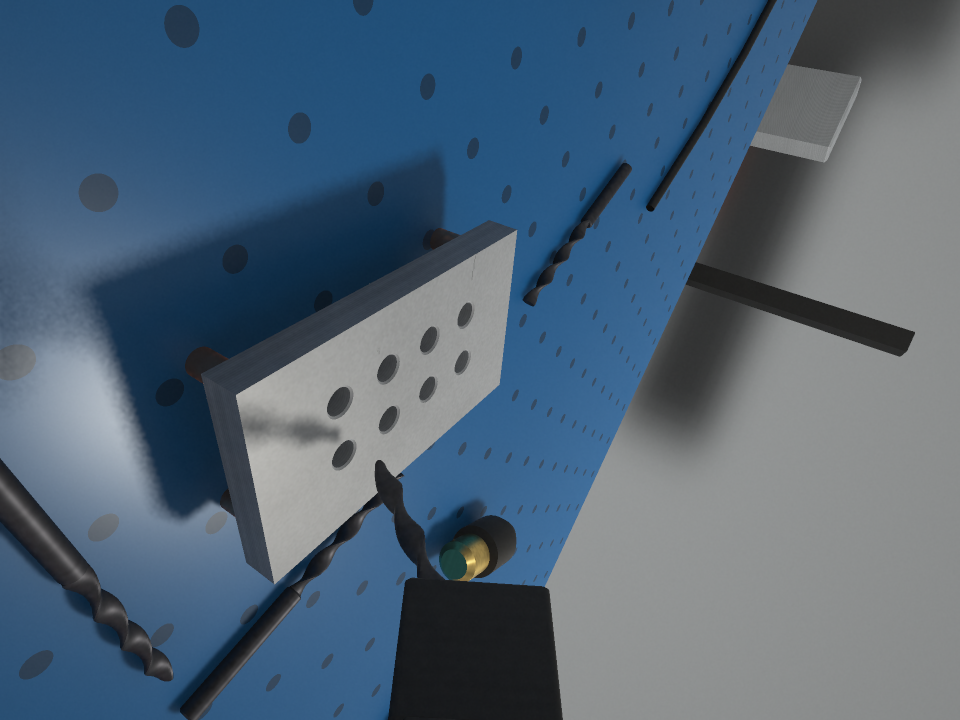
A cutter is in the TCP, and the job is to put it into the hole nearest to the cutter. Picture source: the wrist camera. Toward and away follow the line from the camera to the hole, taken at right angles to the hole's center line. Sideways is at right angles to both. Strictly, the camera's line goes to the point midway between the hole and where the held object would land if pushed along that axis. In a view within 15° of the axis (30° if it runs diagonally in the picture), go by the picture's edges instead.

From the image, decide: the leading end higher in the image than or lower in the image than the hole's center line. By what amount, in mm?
higher, 1.2 mm
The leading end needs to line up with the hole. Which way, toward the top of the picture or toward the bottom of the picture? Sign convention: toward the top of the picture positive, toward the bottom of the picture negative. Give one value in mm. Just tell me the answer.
-1.2
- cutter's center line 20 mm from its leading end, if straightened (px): (478, 525)
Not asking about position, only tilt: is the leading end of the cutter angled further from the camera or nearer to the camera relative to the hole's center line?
further
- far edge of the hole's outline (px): (351, 458)
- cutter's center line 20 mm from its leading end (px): (421, 559)
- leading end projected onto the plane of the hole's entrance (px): (350, 450)
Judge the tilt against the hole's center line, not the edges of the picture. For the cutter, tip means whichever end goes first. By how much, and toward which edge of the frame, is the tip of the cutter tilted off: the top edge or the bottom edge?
24° toward the top edge
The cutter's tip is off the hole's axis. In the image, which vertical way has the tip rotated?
Up
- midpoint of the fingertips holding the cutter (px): (472, 620)
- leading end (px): (380, 468)
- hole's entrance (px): (344, 454)
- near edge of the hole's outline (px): (337, 450)
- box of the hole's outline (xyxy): [333, 441, 355, 468]
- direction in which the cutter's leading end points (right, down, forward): [-0.41, -0.54, 0.73]
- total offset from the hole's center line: 1.5 mm
